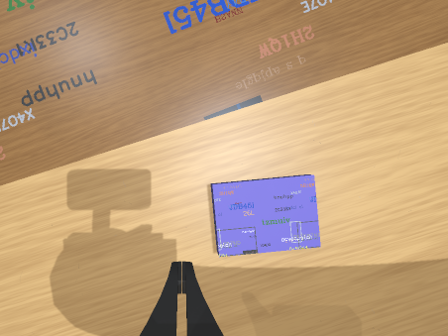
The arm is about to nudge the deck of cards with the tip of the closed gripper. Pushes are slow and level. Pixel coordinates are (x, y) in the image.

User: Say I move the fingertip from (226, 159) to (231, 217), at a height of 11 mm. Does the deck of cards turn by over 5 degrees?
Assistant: Yes
